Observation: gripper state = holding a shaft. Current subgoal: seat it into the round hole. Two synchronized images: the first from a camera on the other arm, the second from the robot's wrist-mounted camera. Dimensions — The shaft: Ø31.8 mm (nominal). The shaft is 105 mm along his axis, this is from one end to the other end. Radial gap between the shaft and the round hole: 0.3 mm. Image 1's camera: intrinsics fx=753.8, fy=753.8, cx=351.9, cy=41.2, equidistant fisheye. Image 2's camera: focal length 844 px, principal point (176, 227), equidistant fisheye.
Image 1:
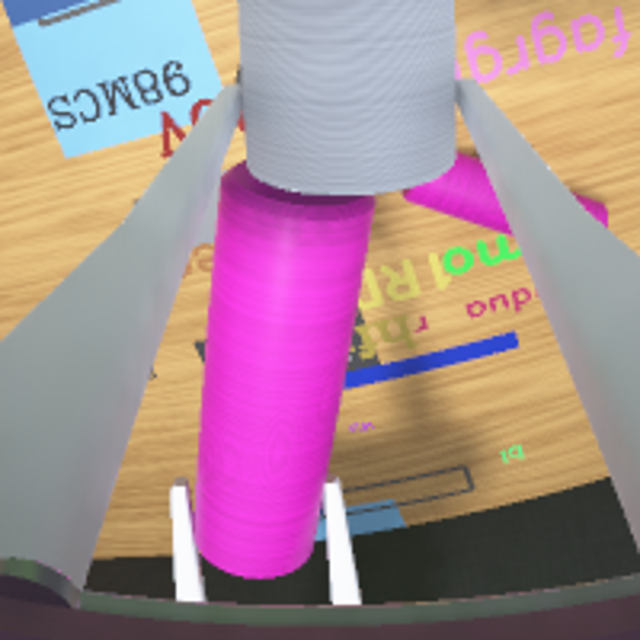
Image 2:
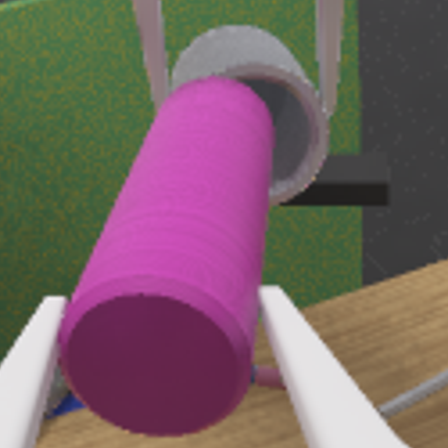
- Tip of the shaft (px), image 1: (299, 179)
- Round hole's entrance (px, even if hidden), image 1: (351, 159)
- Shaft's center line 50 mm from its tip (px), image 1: (273, 380)
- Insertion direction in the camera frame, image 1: [-0.03, -0.99, -0.16]
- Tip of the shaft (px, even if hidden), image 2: (214, 131)
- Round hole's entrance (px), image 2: (253, 138)
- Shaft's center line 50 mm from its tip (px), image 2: (192, 214)
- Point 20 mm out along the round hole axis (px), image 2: (263, 166)
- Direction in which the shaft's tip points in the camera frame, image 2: [0.14, -0.45, 0.88]
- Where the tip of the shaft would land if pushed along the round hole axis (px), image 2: (214, 128)
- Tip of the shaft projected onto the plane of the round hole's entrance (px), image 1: (299, 167)

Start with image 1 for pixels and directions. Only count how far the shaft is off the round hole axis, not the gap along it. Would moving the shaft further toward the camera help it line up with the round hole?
No

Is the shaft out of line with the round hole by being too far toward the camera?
Yes

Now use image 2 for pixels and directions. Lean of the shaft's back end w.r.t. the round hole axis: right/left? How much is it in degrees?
Left, 10°

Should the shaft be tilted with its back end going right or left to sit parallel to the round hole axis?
Right

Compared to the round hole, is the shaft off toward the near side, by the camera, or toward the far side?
Toward the near side, 6.1 mm.
